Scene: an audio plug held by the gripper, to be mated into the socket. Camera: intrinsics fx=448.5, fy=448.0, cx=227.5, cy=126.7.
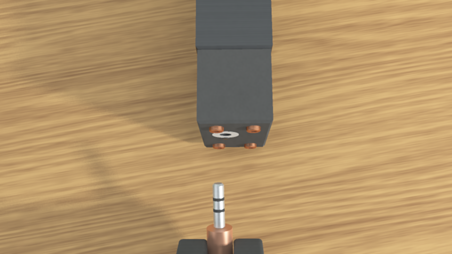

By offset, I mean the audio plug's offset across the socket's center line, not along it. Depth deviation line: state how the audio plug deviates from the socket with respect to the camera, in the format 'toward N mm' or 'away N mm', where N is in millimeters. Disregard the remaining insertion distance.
toward 2 mm
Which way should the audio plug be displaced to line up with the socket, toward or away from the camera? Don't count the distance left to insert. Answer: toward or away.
away
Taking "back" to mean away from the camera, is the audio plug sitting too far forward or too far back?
too far forward
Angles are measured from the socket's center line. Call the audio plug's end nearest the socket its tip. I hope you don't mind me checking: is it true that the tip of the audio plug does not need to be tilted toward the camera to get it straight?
Yes
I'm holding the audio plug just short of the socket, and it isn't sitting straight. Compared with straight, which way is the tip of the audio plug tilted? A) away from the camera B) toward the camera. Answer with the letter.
B
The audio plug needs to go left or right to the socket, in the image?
Right
